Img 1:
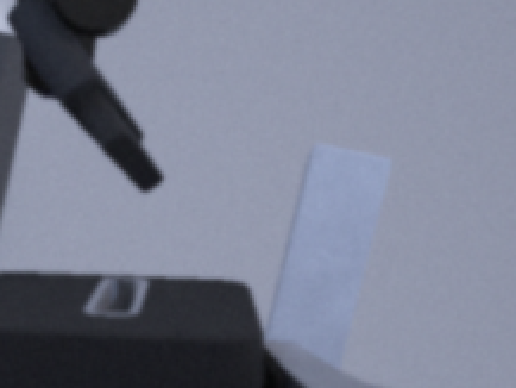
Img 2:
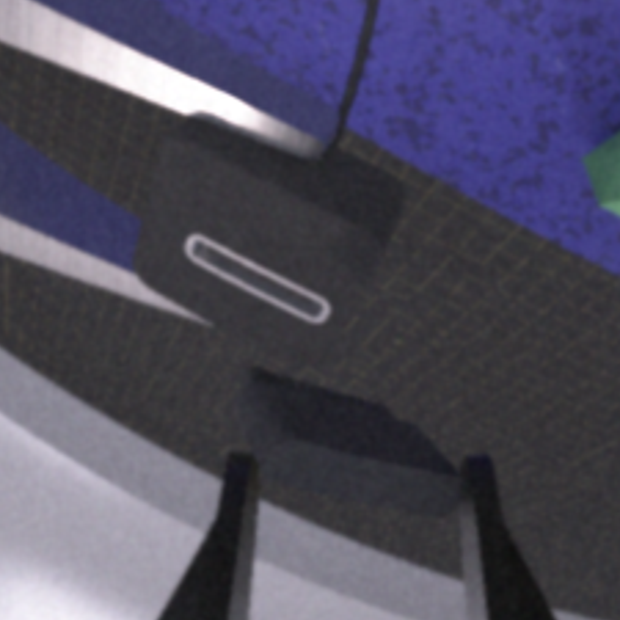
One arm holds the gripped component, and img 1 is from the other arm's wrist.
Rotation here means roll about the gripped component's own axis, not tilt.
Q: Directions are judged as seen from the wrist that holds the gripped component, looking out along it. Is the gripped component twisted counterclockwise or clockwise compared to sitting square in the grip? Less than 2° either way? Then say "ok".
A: clockwise
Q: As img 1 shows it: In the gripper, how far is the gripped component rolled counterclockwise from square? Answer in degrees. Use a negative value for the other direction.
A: 25
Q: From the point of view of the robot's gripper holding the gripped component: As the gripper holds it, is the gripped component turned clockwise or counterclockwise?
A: clockwise
